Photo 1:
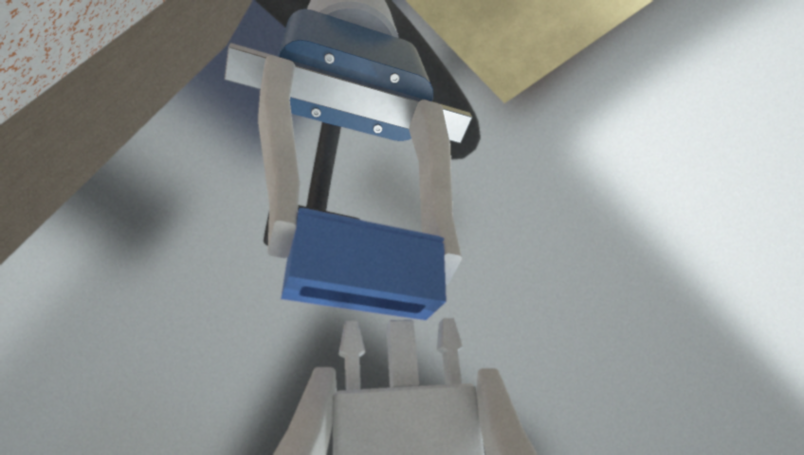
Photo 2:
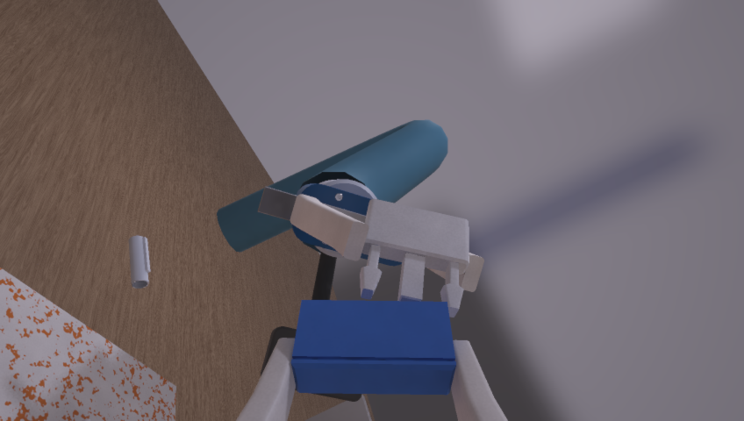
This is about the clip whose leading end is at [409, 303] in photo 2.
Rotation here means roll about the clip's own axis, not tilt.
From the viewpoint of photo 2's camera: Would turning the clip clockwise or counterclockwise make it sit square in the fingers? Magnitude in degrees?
11° clockwise
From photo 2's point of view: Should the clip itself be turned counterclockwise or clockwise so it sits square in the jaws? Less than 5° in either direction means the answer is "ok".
clockwise
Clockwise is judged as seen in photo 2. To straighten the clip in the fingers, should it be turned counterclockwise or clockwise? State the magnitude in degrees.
11° clockwise
